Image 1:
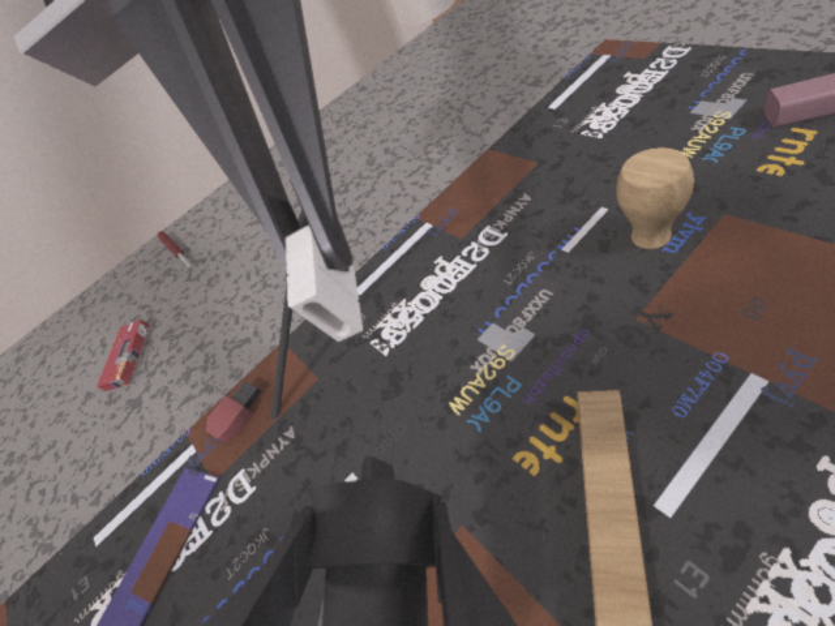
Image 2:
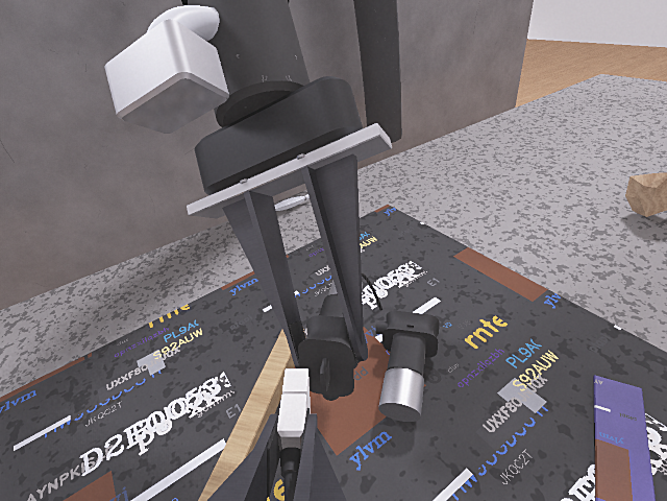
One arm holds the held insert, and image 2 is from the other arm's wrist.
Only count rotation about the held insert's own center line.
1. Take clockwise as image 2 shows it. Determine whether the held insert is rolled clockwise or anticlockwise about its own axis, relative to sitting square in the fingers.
clockwise

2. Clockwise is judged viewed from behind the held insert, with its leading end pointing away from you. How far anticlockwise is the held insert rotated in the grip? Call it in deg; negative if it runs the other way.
23

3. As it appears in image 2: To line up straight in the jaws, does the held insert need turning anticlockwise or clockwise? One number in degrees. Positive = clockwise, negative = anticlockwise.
-23
